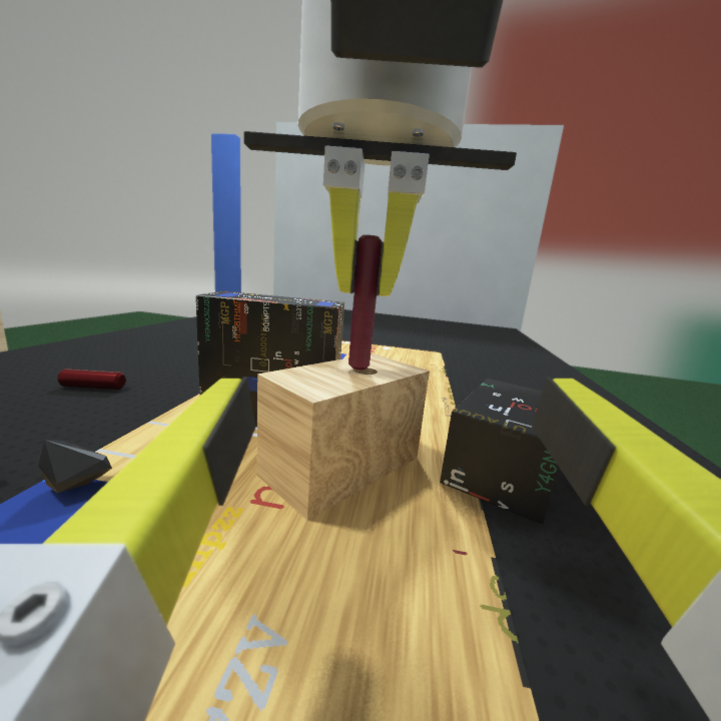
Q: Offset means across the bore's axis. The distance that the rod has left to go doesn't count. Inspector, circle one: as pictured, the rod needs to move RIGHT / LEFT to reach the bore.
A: Right
